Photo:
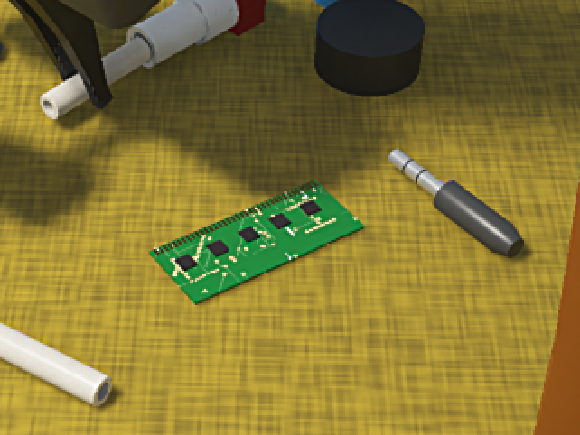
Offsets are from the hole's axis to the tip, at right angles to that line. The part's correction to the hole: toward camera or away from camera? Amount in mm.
Away from camera, 4 mm.
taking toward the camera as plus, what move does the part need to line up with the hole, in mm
-4 mm
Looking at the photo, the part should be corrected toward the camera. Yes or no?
No
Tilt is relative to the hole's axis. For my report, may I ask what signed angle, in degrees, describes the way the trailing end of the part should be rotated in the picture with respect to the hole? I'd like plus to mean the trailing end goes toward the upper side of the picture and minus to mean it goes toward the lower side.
+3°
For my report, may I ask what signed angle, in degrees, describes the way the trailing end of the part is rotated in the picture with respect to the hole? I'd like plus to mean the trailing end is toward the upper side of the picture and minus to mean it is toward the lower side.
-3°
